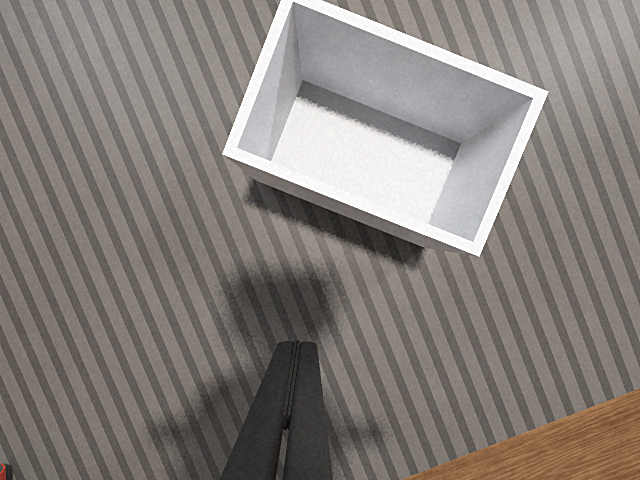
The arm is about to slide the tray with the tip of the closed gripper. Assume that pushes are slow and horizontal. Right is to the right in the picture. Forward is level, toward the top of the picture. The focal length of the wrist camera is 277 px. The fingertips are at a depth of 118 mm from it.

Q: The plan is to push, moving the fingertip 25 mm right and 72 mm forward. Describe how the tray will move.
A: It slides along with almost no turn.
